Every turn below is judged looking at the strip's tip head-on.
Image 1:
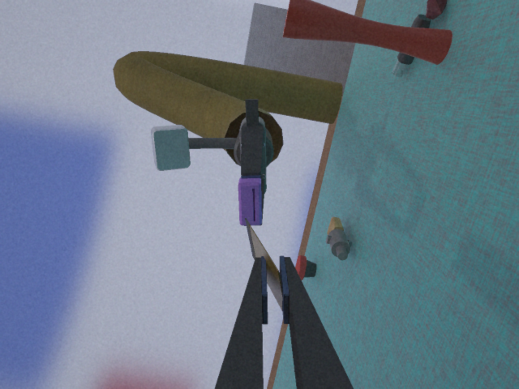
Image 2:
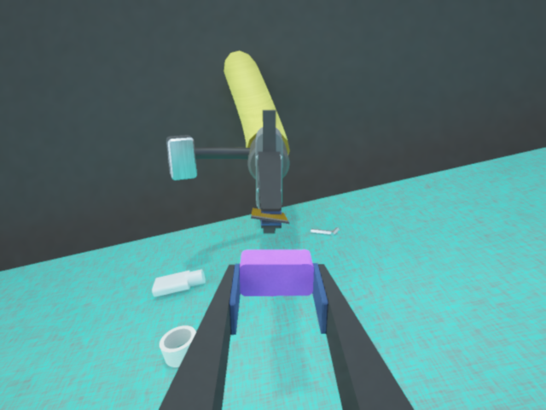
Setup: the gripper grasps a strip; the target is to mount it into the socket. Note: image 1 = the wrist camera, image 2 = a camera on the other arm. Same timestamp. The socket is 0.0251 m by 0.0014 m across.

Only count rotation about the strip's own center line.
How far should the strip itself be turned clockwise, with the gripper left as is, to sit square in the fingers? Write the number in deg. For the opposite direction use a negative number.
-8.9
